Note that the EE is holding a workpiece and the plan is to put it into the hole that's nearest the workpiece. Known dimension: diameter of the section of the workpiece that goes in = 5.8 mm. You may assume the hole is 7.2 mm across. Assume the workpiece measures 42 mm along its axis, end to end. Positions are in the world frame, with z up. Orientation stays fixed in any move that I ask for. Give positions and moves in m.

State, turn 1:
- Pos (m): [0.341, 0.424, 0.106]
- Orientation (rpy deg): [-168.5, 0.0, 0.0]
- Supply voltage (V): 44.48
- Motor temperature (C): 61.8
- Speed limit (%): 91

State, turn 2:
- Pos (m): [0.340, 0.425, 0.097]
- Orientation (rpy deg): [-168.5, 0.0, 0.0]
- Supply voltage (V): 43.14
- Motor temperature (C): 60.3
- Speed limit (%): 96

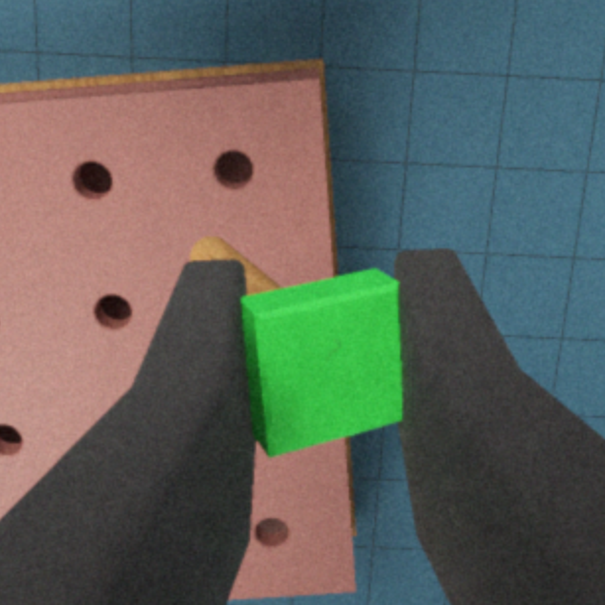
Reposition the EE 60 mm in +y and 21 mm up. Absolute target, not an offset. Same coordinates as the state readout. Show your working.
Now at [0.340, 0.425, 0.097]
Move by [0.000, 0.060, 0.021]
x: 0.340 + 0.000 = 0.340
y: 0.425 + 0.060 = 0.485
z: 0.097 + 0.021 = 0.118
Answer: [0.340, 0.485, 0.118]

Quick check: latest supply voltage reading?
43.14 V
